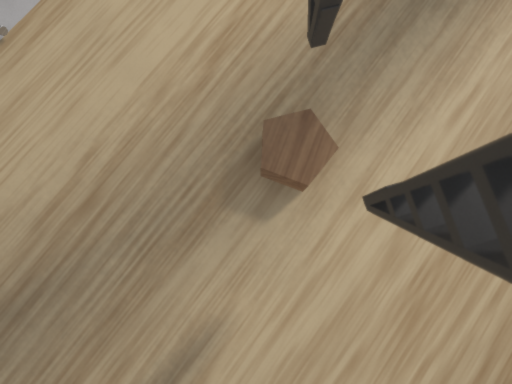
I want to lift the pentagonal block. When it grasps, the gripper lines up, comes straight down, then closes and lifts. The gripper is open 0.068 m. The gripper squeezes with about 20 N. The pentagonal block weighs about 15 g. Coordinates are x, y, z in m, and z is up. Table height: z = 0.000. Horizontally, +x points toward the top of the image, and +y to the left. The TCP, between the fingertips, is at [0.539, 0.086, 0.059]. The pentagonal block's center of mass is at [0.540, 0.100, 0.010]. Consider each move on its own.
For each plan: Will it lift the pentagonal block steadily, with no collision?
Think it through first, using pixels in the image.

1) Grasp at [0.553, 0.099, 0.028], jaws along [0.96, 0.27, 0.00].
Open fingertips: [281, 60] and [319, 178]
Their height above the table: 0.028 m
Way in: clear.
Between the pads: nothing. They close 0.009 m short of it.
Answer: No.

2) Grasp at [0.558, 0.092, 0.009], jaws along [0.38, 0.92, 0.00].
Open fingertips: [254, 102] and [361, 144]
Their height above the table: 0.009 m
Way in: clear.
The fingers overlap it by 0.011 m from their tips.
They only catch its edge, so the first finger pushes it aside.
Answer: No.

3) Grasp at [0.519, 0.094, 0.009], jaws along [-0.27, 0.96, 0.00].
Open fingertips: [248, 204] and [362, 172]
Their height above the table: 0.009 m
Way in: clear.
The fingers overlap it by 0.011 m from their tips.
They only catch its edge, so the first finger pushes it aside.
Answer: No.

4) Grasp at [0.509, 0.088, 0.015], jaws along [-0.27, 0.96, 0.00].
Open fingertips: [259, 220] and [377, 187]
Their height above the table: 0.015 m
Way in: clear.
Between the pads: nothing. They close 0.007 m to the side of it.
Answer: No.

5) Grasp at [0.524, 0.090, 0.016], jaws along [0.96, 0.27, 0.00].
Open fingertips: [297, 119] and [334, 235]
Their height above the table: 0.016 m
Way in: a finger hits the pentagonal block at [292, 116].
Answer: No.
